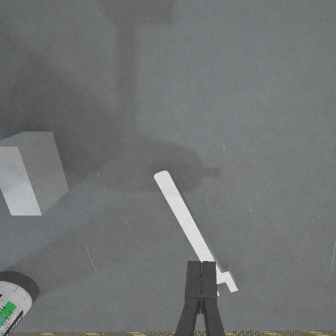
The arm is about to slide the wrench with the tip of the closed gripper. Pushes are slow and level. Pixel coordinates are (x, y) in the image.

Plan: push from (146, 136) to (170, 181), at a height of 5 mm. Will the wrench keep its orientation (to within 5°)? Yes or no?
Yes
